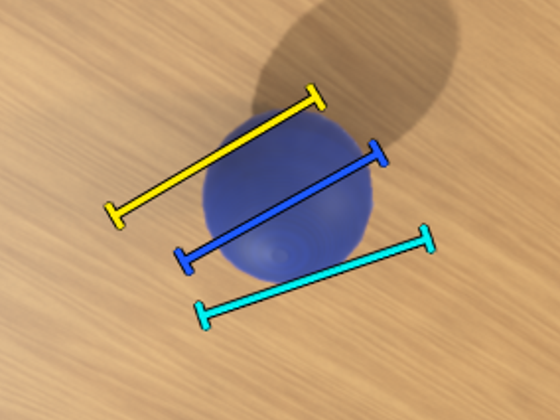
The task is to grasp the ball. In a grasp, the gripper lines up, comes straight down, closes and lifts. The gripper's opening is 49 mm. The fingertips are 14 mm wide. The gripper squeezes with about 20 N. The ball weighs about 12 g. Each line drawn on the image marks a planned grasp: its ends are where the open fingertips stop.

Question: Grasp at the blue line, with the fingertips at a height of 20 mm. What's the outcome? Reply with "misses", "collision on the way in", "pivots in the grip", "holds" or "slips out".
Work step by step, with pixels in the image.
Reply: Open fingertips: [183, 261] and [378, 153]
Way in: clear.
The fingers overlap it by 14 mm from their tips.
Width at the pads: 32 mm
Once gripped, the pads press on it about 10° from head-on.
Weight: about 12 g
Center of mass: [288, 194], 0 mm horizontally from the middle of where it's gripped
The pads can hold that.
Answer: holds
